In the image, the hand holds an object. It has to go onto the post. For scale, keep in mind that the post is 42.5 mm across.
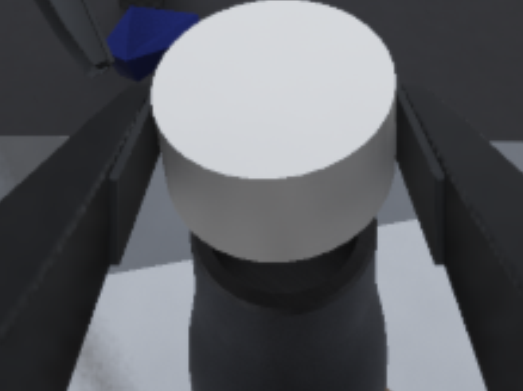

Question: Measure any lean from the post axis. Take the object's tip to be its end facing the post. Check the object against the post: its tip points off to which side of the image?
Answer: Right

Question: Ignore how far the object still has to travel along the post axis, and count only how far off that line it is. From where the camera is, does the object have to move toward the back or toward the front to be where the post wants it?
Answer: back

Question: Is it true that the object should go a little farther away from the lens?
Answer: Yes
